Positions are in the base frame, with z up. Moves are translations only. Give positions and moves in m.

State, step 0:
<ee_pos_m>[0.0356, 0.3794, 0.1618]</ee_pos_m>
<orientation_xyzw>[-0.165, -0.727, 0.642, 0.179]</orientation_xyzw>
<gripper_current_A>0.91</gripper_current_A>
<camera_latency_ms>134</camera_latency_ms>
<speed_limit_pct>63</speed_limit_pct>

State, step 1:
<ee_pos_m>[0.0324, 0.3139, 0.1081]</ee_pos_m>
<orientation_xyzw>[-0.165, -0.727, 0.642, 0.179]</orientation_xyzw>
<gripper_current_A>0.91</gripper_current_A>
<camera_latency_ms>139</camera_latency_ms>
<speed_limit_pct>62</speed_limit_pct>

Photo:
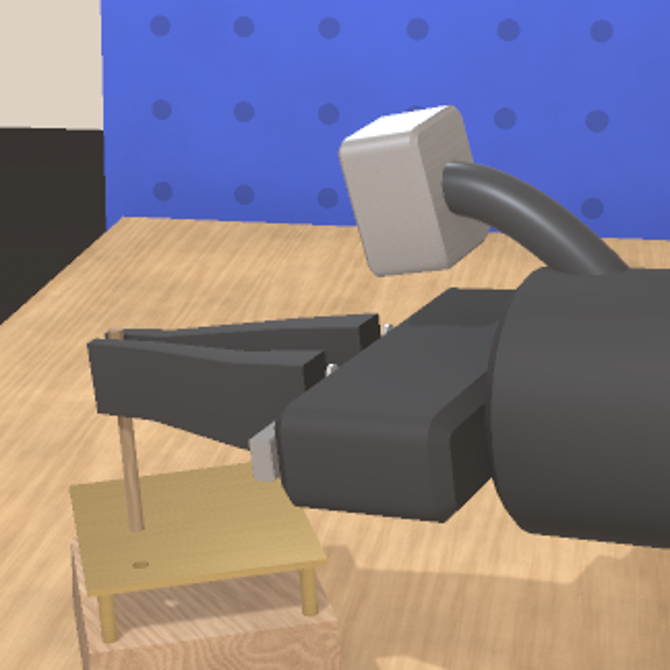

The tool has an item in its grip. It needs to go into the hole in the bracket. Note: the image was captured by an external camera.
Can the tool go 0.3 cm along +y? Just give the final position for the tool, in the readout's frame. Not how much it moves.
[0.0324, 0.3169, 0.1081]
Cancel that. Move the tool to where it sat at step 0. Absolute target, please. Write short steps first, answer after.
Now at [0.0324, 0.3139, 0.1081]
Move by [0.0032, 0.0655, 0.0537]
x: 0.0324 + 0.0032 = 0.0356
y: 0.3139 + 0.0655 = 0.3794
z: 0.1081 + 0.0537 = 0.1618
Answer: [0.0356, 0.3794, 0.1618]
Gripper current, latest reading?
0.91 A
